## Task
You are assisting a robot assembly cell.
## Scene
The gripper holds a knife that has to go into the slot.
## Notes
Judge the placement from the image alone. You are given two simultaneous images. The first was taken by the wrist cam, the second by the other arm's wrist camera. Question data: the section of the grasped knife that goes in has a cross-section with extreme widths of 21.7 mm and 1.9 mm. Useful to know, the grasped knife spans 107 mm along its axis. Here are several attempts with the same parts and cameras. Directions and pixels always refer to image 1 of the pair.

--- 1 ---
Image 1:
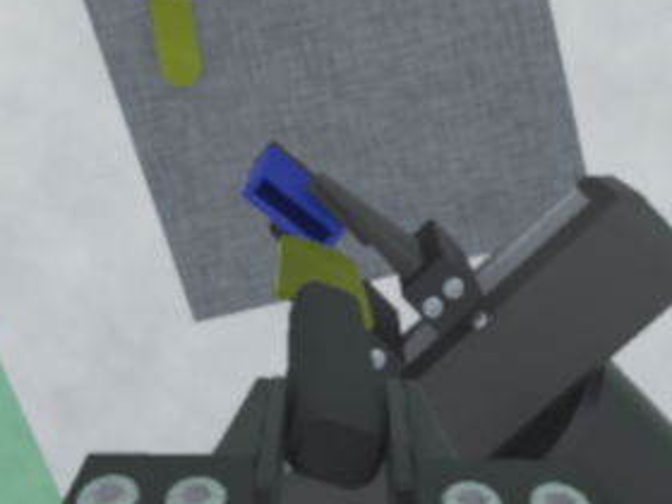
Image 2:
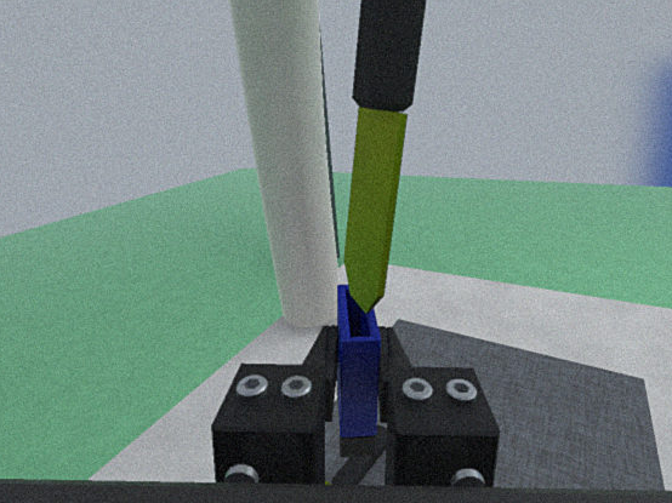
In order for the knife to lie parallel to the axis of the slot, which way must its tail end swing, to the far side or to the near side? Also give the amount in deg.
far side, 4°

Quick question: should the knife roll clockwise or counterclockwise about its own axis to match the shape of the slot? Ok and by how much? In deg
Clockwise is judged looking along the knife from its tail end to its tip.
clockwise, 19°
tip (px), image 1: (317, 244)
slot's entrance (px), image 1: (293, 214)
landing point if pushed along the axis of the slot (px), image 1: (317, 235)
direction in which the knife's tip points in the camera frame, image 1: [-0.06, -0.10, 0.99]

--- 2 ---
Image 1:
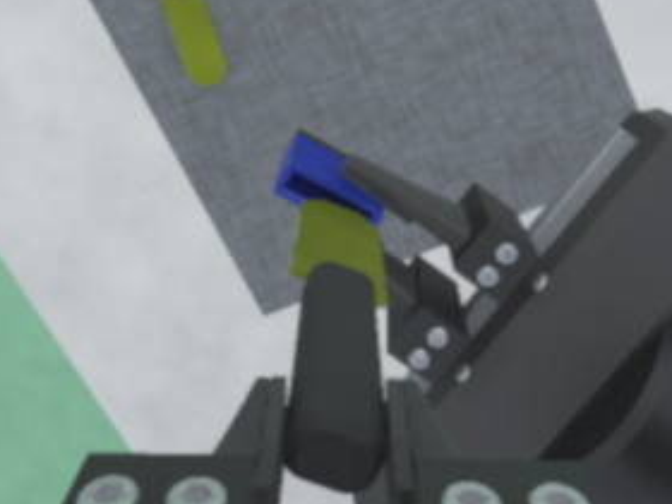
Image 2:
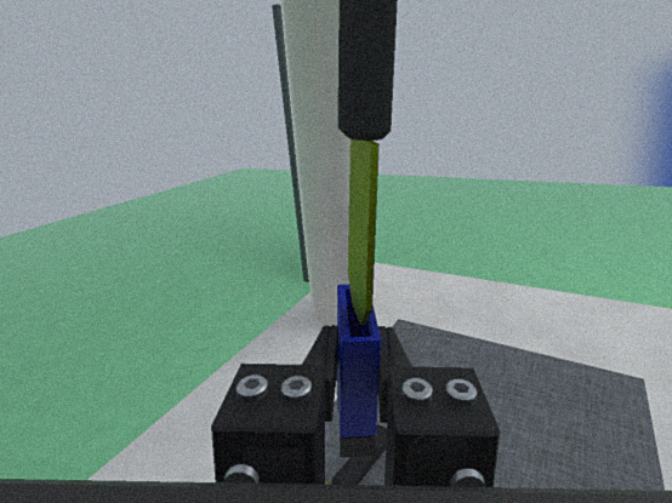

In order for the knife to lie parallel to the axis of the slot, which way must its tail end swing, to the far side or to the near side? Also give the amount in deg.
0°

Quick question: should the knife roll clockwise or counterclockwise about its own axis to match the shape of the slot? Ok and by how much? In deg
clockwise, 9°
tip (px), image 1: (340, 208)
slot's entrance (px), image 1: (329, 202)
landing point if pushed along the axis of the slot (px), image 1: (340, 208)
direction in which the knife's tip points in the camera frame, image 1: [0.00, -0.21, 0.98]

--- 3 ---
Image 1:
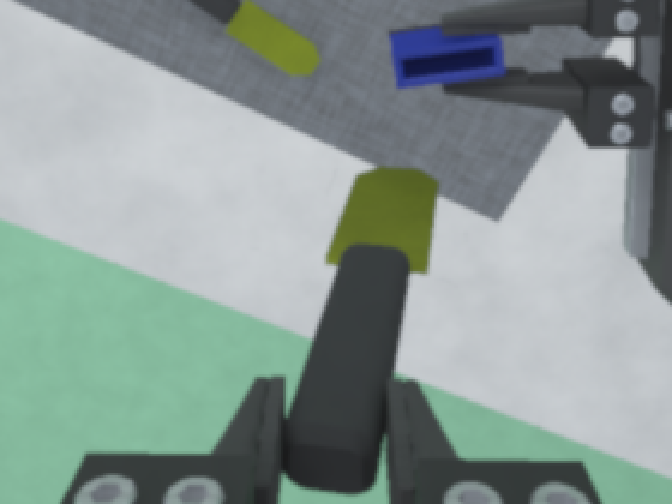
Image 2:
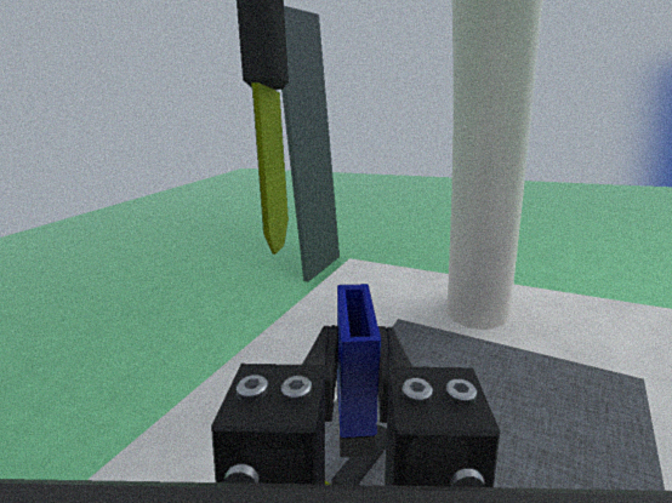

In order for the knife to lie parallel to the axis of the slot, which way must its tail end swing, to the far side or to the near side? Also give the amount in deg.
near side, 2°

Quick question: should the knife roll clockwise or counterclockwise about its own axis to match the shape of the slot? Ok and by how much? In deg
counterclockwise, 10°
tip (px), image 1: (400, 168)
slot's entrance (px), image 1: (448, 63)
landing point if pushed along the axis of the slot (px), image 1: (398, 155)
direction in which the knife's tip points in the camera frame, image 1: [0.16, -0.33, 0.93]

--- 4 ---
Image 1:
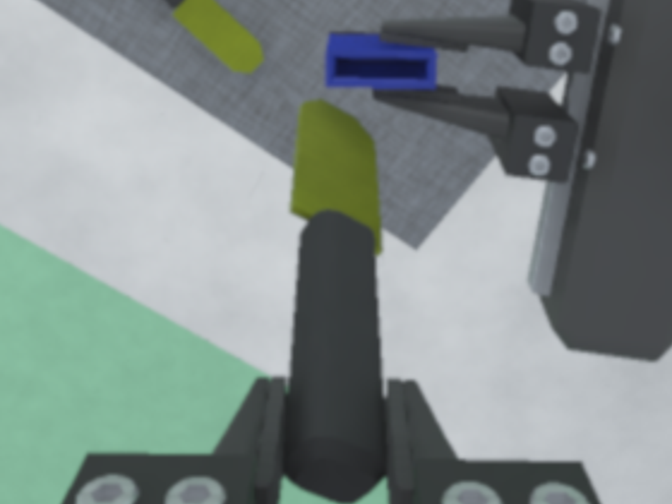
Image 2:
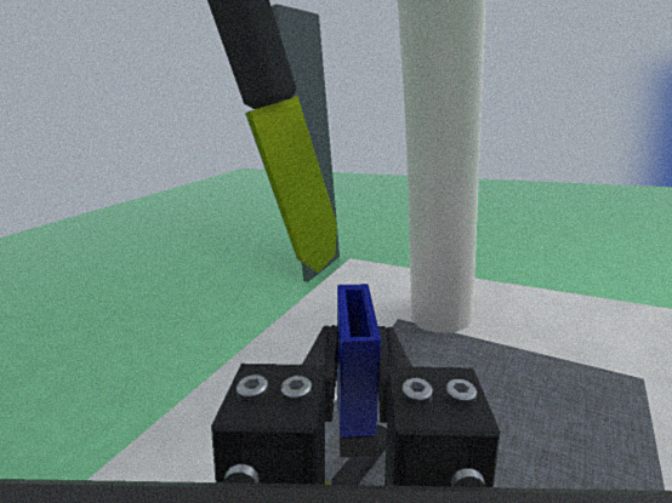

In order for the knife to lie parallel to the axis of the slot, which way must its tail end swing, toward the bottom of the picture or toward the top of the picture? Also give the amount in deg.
up, 17°

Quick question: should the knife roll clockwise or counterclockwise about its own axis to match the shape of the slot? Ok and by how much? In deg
counterclockwise, 31°
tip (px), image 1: (337, 108)
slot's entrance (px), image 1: (381, 69)
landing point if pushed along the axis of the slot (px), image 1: (338, 101)
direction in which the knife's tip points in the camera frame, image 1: [0.00, -0.50, 0.87]

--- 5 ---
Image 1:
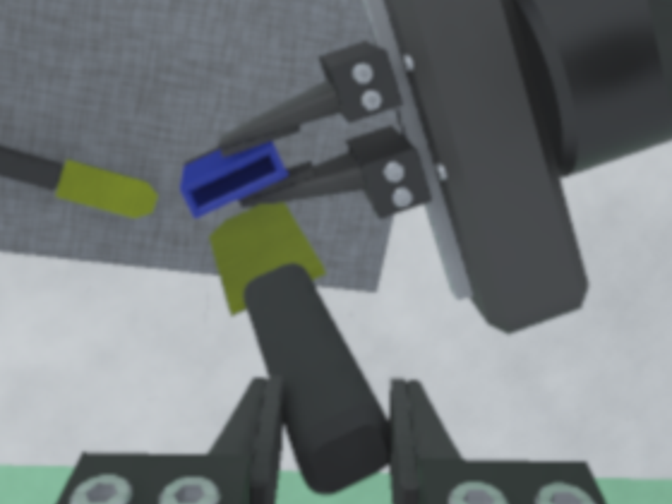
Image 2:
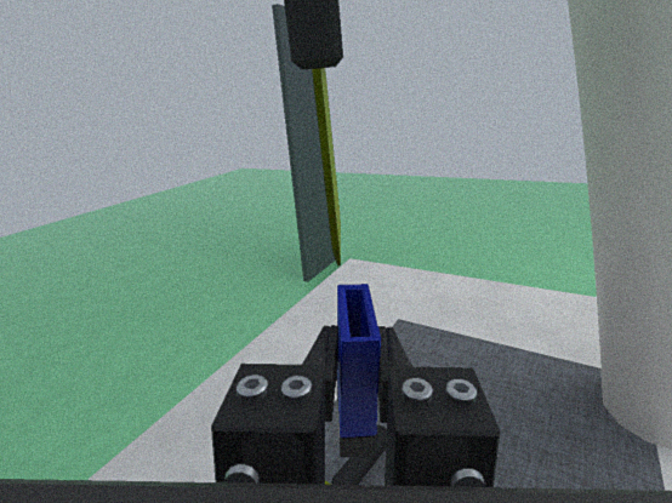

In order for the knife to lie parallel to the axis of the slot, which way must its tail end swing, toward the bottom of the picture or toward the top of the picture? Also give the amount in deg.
up, 4°

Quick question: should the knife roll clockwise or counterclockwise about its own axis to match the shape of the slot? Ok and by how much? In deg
counterclockwise, 3°
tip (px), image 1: (244, 213)
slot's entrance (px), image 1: (234, 181)
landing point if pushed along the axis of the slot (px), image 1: (241, 198)
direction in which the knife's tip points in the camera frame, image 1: [-0.26, -0.20, 0.94]

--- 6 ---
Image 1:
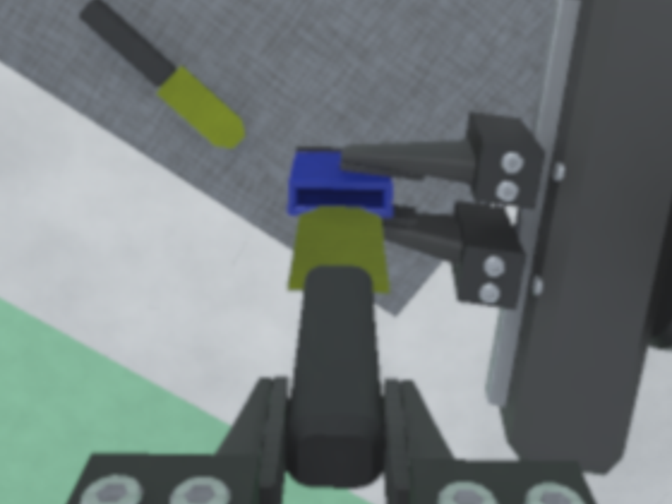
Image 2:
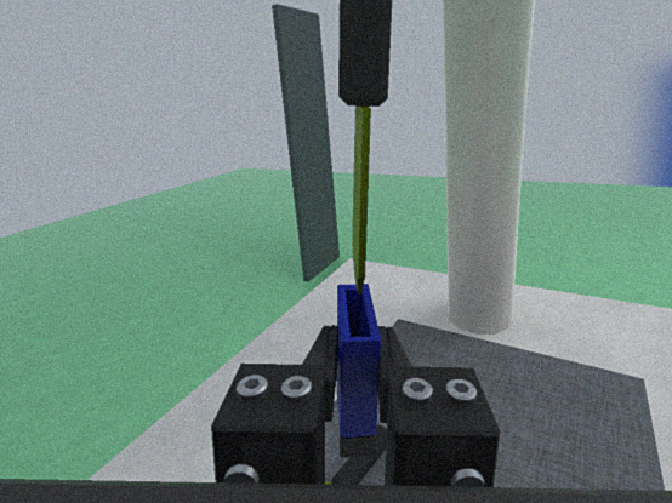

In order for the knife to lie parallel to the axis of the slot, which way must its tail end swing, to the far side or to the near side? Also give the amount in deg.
0°

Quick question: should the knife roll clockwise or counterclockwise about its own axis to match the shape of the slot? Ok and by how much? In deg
0°
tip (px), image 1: (340, 208)
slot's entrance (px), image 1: (340, 199)
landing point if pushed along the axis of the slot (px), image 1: (340, 199)
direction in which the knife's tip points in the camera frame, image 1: [0.00, -0.21, 0.98]
